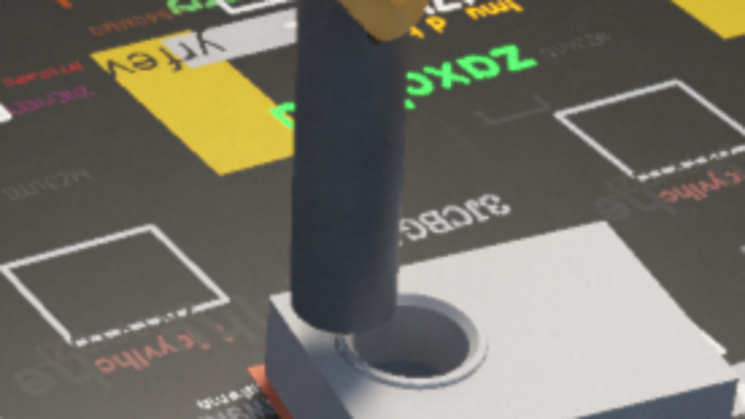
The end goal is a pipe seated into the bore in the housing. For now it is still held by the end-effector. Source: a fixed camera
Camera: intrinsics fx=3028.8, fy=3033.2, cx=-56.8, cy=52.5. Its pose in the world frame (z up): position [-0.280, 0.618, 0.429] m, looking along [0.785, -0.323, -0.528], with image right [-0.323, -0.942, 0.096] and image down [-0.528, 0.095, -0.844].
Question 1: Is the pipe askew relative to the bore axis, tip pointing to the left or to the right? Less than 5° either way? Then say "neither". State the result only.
neither
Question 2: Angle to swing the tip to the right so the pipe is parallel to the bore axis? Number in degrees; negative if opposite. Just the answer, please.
-2
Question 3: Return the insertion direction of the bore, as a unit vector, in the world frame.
[0.00, -0.11, -0.99]
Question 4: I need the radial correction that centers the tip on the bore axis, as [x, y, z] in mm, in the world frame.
[-4.4, -15.6, 1.7]
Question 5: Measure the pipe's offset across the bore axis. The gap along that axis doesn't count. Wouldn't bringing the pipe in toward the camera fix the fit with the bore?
No
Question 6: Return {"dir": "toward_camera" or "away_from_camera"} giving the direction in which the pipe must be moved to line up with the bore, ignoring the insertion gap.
{"dir": "away_from_camera"}
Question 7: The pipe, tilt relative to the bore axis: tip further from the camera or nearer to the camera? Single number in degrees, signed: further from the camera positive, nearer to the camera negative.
1
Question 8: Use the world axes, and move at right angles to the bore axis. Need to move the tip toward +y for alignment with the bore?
no
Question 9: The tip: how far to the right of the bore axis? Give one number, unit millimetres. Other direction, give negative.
-15.9
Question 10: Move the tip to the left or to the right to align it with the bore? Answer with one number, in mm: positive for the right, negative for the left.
15.9
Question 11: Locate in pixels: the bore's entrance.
(411, 335)
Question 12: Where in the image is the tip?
(343, 300)
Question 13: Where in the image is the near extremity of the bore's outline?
(408, 372)
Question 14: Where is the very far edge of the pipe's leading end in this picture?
(347, 266)
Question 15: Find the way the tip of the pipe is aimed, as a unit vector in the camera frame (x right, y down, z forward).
[0.05, 0.82, 0.57]
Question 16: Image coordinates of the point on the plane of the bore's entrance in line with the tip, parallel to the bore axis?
(340, 338)
